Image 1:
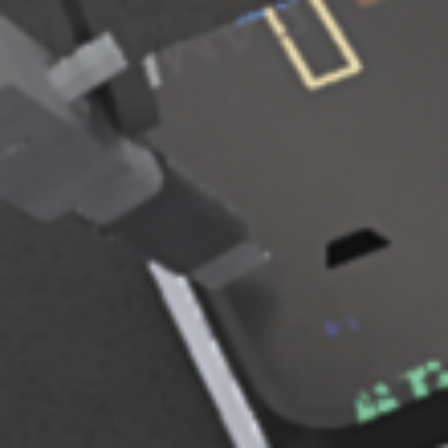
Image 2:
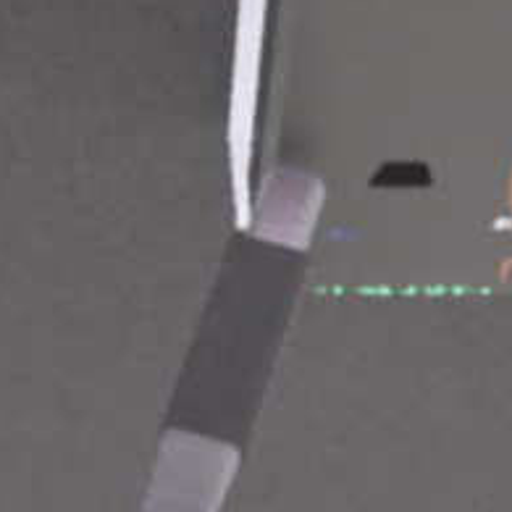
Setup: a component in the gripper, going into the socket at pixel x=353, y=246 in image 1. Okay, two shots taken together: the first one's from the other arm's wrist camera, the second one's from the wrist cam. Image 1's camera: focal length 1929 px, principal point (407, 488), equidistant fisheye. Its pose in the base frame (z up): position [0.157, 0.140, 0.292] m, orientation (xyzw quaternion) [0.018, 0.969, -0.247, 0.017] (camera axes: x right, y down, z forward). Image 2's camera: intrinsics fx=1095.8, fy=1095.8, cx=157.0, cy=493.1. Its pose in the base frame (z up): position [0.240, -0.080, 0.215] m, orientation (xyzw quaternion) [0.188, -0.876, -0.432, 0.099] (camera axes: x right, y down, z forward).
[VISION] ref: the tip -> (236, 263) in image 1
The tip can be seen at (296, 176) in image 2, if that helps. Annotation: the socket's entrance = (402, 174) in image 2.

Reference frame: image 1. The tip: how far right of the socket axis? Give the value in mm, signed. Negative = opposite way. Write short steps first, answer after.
Tip at (236, 263), socket at (353, 246)
Gap along the axis ≈ 3.4 mm
Pushed straight in, it lands at (239, 278)
Its miss has a component of 117.8 px left
Scale that way ≈ 7.67 px/mm
Offset = 117.8 / 7.67 = 15.4 mm
So: -15.4
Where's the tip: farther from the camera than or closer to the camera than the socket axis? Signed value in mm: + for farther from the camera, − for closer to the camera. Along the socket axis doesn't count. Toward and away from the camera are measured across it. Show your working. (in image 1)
Image 1: tip at (236, 263), socket at (353, 246)
Image 2: tip at (296, 176), socket at (402, 174)
Let g be the gap along the axis, d the offset away from image 1's camera, and s the offset to the right in image 1
s ≈ -15.4 mm
In image 1 it looks -0.5 mm out along the axis: 0.59 g + 0.81 d + 0.04 s = -0.5
In image 2 it looks -3.8 mm out along the axis: 0.62 g - 0.62 d + 0.48 s = -3.8
Solving: g = 3.4 mm, d = -2.4 mm
So: -2.4
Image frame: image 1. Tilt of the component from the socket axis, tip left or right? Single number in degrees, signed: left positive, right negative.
-14
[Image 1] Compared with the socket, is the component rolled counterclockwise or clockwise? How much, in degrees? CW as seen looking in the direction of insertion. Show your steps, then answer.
Across its tip, its midline runs from (208, 280) to (264, 246)
Matched to the socket, that would run from (208, 280) to (264, 247)
So it's rolled about 0°
So: 0 degrees
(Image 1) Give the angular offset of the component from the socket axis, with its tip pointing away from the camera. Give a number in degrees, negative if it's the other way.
22
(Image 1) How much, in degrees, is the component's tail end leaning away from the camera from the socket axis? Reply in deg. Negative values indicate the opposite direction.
-22
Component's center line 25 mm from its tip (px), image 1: (172, 221)
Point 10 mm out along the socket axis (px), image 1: (348, 200)
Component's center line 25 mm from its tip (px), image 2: (242, 330)
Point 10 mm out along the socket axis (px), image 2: (413, 220)
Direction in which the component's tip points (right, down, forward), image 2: [0.32, -0.89, 0.33]
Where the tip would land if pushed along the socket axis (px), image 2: (294, 161)
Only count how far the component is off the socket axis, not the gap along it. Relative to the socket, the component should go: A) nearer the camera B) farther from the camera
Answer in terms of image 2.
B
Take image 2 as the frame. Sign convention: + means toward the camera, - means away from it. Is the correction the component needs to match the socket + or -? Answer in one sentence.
The correction is -.
